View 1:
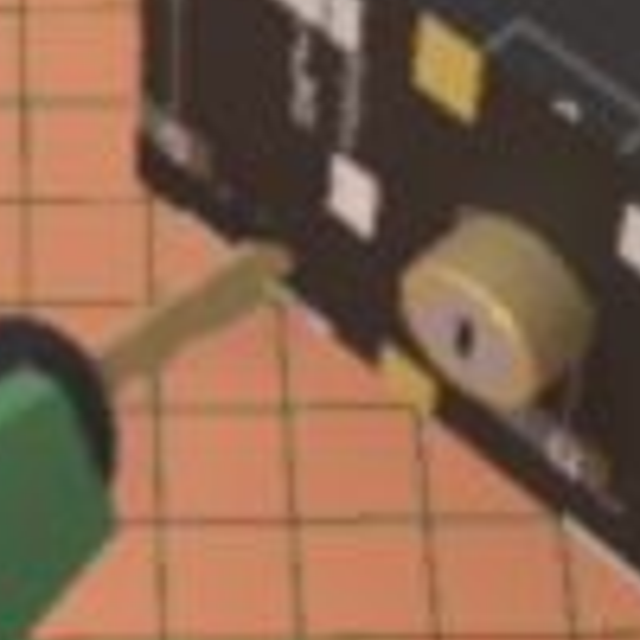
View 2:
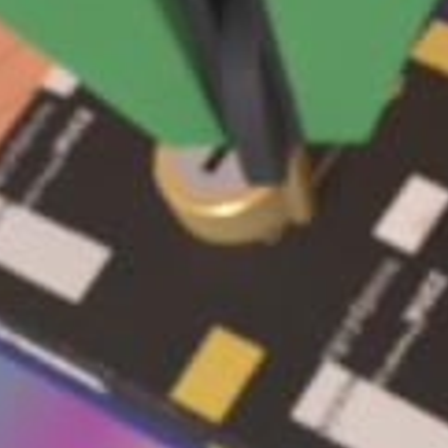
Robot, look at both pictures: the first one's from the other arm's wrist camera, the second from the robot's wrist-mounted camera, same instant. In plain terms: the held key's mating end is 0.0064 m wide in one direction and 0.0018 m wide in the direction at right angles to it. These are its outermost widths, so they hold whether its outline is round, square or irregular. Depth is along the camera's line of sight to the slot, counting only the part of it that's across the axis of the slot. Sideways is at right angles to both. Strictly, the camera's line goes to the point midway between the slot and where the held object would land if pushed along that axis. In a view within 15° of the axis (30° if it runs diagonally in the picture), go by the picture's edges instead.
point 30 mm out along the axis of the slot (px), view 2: (151, 16)
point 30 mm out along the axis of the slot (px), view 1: (253, 523)
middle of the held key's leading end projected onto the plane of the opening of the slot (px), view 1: (339, 209)
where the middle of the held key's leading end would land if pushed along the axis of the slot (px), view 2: (316, 236)

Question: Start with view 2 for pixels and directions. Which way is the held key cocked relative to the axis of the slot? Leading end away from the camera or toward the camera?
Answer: away

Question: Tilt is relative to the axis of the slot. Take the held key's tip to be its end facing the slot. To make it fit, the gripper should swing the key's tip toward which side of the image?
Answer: Right

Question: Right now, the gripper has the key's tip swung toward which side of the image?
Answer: Left
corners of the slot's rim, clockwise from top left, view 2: (229, 128), (243, 134), (212, 175), (199, 169)

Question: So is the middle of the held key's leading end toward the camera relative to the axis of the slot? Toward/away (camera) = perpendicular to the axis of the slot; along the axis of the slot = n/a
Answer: yes

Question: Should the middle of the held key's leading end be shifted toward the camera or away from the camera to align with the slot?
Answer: away
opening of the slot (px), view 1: (464, 338)
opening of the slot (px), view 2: (221, 151)
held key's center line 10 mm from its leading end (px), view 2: (295, 168)
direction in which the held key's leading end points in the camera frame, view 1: [0.79, -0.51, 0.35]
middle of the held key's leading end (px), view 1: (284, 255)

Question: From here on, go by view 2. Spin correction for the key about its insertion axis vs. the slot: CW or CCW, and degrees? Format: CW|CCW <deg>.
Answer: CW 31

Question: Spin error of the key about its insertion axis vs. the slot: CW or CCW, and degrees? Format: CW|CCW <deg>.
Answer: CCW 31
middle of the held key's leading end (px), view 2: (304, 206)
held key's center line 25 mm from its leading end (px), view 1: (87, 390)
